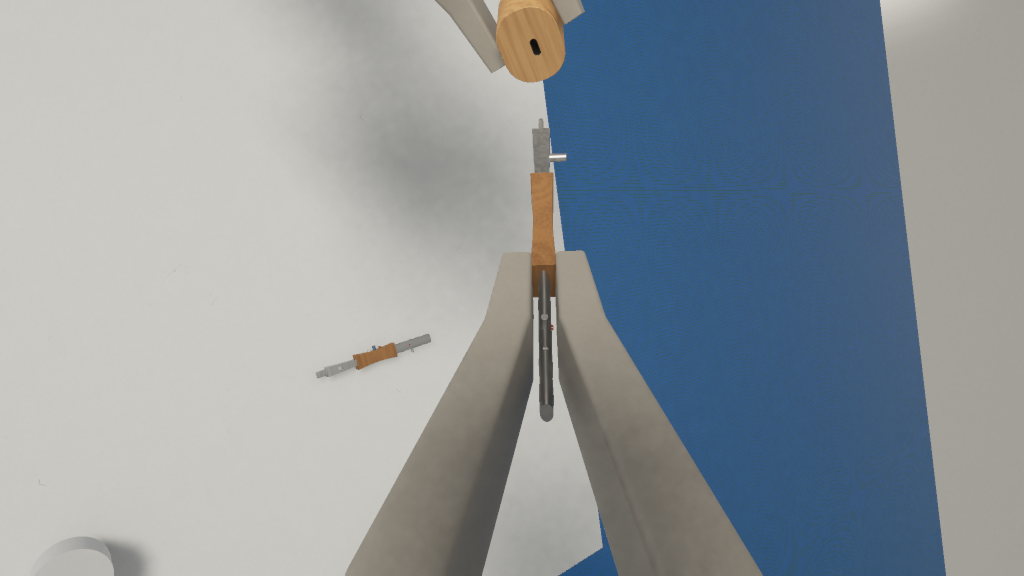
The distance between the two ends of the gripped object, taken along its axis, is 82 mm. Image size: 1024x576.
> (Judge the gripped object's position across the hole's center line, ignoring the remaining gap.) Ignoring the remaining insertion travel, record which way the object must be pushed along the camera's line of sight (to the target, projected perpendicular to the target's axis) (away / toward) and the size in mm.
Toward, 9 mm

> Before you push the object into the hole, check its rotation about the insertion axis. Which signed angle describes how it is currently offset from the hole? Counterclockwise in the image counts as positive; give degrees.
-18°

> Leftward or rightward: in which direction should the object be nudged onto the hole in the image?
Leftward

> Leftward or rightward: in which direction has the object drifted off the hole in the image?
Rightward

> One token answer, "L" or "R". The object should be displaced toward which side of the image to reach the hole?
L
